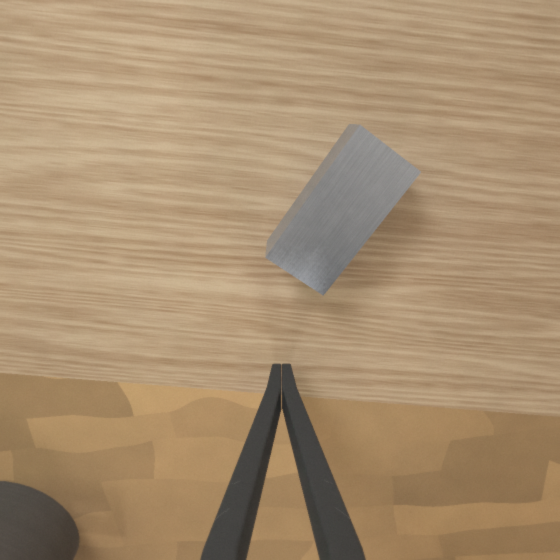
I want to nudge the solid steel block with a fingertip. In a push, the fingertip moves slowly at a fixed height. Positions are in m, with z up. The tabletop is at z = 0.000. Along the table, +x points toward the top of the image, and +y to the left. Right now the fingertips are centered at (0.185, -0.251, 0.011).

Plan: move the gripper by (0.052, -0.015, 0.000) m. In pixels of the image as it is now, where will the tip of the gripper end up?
(318, 265)

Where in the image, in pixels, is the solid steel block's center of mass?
(336, 209)

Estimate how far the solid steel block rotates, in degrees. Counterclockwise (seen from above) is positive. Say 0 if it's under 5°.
0

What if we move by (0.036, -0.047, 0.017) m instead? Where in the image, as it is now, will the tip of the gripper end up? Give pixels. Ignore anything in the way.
(403, 321)

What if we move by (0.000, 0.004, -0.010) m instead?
(273, 362)
